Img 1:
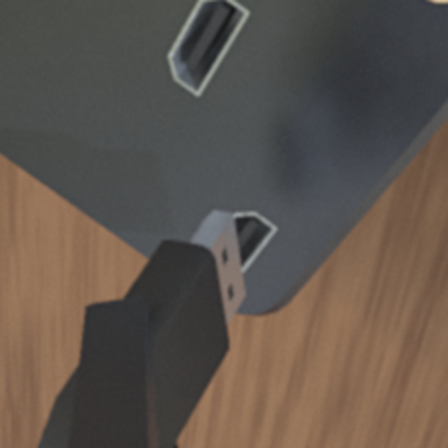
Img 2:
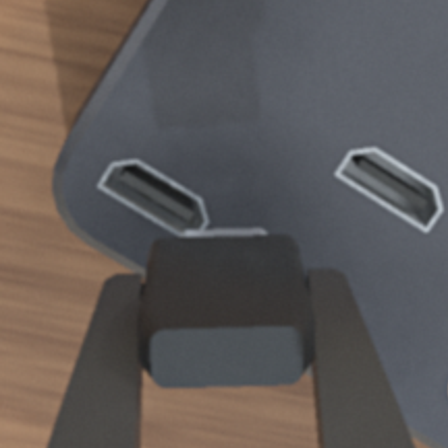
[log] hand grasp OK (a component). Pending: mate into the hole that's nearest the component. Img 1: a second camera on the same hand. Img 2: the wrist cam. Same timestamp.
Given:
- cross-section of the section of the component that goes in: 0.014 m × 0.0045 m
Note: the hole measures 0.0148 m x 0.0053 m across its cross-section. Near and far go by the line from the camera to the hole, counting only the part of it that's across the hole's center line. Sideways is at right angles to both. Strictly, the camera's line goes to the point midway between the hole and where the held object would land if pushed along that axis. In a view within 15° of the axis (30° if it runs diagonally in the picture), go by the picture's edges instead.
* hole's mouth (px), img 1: [235, 247]
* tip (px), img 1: [224, 251]
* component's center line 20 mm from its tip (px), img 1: [161, 353]
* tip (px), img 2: [223, 245]
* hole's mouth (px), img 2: [157, 197]
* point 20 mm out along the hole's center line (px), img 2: [155, 231]
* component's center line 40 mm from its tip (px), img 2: [226, 346]
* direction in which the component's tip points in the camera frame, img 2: [-0.03, -0.29, 0.96]
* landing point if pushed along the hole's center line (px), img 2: [220, 226]
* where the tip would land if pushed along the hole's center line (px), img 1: [258, 202]
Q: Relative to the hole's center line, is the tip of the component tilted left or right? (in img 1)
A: left
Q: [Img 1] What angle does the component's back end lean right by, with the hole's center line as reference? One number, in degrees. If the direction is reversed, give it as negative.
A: 2
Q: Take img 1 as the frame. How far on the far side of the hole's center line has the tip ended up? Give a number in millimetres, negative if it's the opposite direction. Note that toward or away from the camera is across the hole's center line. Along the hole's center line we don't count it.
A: -9.6
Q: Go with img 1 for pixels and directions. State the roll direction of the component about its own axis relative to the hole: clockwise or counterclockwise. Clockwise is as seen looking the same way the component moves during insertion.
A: counterclockwise
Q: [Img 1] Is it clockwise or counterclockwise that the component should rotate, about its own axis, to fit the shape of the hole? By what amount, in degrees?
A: clockwise, 34°
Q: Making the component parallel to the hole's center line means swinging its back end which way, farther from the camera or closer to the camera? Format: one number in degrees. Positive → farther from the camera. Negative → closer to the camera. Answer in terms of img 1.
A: -1
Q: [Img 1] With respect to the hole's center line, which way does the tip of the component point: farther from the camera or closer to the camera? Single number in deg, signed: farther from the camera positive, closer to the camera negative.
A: -1
